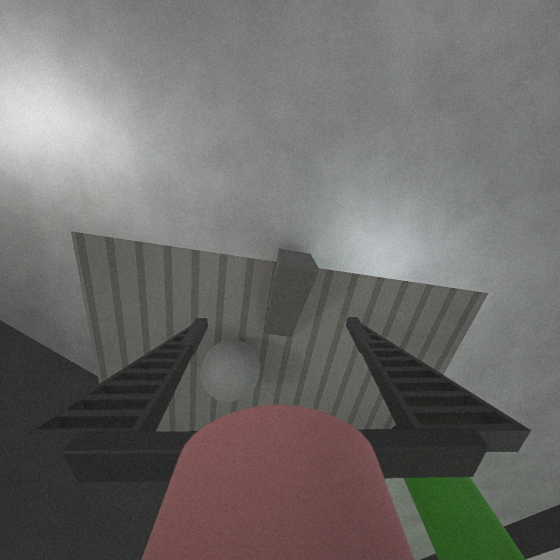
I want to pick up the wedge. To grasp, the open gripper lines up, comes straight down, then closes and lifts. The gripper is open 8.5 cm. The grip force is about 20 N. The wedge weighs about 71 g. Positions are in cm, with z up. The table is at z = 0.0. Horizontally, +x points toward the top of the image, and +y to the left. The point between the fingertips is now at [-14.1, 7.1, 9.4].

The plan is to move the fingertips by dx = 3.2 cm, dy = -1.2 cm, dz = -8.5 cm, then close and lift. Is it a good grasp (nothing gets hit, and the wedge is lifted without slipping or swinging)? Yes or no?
No

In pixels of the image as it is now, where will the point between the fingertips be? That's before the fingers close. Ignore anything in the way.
[289, 241]

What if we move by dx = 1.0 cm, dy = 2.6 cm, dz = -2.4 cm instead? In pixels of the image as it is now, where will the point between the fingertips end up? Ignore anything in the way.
[239, 291]

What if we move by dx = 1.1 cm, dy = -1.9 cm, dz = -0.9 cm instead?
[307, 299]

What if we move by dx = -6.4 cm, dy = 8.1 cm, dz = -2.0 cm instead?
[176, 378]

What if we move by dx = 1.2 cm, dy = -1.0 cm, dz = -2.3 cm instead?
[291, 289]

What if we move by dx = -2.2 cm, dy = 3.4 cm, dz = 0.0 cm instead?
[224, 352]

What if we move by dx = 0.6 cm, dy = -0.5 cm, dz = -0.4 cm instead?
[285, 310]

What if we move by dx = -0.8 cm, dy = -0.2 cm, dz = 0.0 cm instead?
[280, 332]

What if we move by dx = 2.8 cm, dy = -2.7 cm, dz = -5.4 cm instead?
[311, 255]
